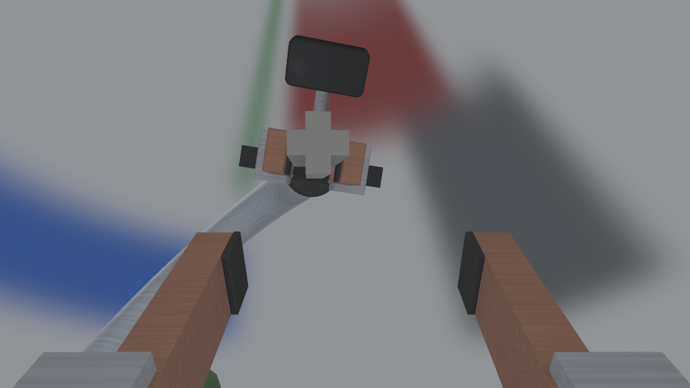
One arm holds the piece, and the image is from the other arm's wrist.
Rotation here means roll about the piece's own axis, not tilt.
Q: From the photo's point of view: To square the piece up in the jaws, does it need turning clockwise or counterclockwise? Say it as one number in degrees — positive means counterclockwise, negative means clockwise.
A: -8.8

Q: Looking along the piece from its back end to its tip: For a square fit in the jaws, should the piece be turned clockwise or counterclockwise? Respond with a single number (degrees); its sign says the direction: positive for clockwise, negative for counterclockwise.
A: -8.8

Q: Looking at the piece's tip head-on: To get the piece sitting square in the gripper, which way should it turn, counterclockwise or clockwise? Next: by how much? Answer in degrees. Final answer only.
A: clockwise, 8.8°

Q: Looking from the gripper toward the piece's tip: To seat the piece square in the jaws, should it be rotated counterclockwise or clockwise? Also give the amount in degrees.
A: counterclockwise, 8.8°
